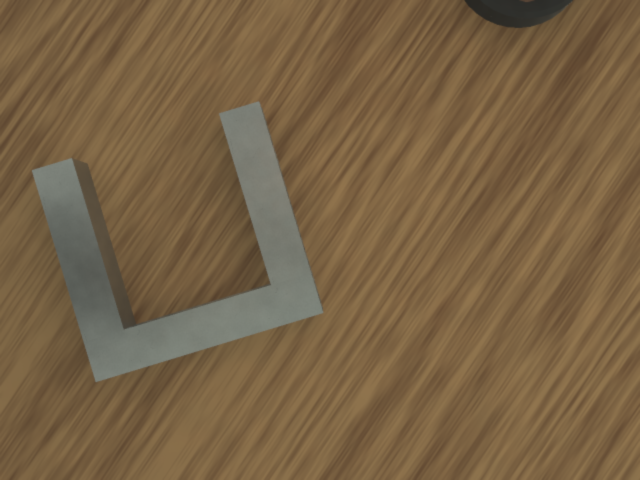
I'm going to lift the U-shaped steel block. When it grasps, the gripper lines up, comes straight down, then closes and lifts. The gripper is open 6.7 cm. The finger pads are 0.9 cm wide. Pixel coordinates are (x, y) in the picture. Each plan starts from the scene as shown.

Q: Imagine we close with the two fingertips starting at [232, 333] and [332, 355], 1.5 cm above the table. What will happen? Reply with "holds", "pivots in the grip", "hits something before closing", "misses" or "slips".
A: hits something before closing

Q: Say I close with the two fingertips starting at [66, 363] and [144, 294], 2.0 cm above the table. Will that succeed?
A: No.
